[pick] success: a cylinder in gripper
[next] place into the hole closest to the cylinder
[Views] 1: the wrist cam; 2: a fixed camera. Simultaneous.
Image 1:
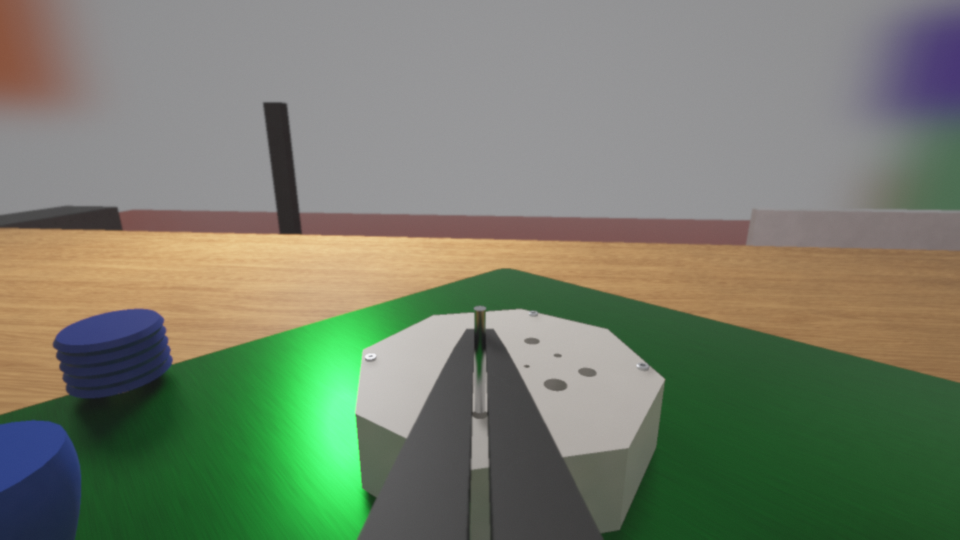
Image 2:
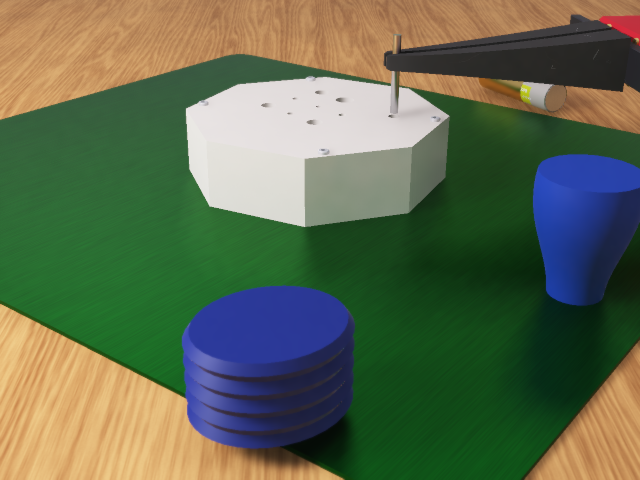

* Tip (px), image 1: [480, 409]
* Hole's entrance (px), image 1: [480, 414]
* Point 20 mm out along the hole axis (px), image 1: [480, 368]
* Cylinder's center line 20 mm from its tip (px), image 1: [480, 363]
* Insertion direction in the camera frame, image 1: [0.00, 0.96, 0.28]
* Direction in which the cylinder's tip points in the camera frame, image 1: [0.00, 0.96, 0.28]
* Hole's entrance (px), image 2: [393, 116]
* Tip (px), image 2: [394, 112]
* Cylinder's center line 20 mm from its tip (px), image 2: [395, 76]
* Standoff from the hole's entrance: 2.1 mm
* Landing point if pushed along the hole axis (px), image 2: [393, 116]
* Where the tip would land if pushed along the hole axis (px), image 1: [480, 414]
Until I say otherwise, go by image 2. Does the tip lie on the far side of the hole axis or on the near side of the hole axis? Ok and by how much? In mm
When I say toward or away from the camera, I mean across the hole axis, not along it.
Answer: 0.0 mm
